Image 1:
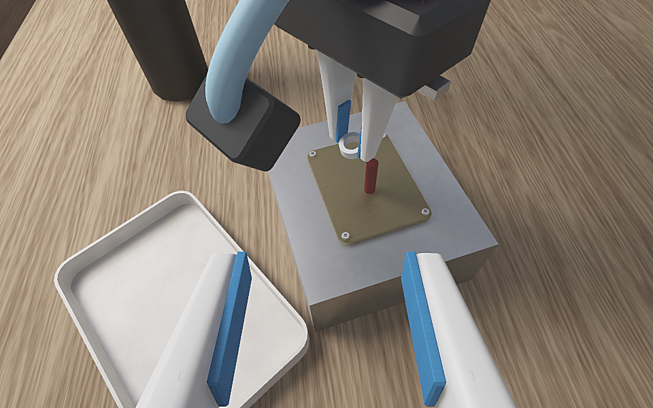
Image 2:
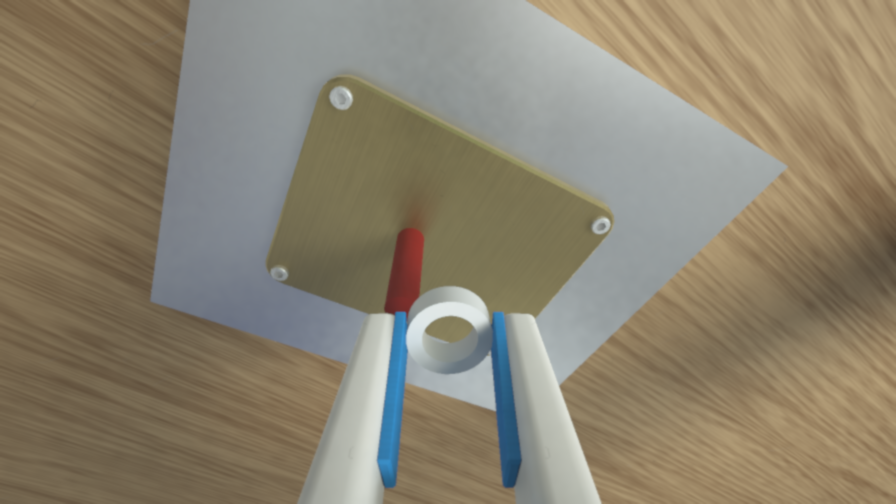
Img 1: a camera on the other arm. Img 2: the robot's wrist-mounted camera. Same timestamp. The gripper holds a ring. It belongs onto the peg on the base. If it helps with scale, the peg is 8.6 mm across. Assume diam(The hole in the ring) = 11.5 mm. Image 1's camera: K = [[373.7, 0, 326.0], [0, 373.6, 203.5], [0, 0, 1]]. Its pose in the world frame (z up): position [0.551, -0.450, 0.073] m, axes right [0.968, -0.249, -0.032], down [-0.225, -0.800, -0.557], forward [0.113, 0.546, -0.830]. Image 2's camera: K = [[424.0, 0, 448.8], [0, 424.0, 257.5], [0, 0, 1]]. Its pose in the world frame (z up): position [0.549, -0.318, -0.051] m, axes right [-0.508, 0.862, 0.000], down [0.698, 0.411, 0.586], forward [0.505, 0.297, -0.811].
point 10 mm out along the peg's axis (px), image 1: (373, 153)

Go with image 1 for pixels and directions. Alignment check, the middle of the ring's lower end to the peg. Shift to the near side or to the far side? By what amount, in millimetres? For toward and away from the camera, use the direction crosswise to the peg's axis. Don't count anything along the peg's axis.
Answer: 1.7 mm to the near side

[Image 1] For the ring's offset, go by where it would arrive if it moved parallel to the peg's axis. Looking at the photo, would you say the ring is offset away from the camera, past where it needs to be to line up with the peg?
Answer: Yes

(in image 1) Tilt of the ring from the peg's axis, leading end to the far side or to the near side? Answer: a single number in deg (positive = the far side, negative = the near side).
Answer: +7
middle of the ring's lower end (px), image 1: (353, 148)
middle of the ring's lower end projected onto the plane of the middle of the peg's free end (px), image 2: (448, 286)
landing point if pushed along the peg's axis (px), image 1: (352, 159)
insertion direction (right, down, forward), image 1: [0.03, 0.56, 0.83]
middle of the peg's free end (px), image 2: (401, 309)

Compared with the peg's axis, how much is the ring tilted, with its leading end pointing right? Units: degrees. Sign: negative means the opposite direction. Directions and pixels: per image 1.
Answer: +9
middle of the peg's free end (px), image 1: (372, 162)
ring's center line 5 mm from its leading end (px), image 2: (449, 334)

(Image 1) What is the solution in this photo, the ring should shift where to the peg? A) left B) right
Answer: B

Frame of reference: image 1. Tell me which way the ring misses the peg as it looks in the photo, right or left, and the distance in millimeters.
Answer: Left, 13.9 millimeters
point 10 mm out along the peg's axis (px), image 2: (397, 339)
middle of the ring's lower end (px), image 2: (448, 321)
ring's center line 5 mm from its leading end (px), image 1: (352, 144)
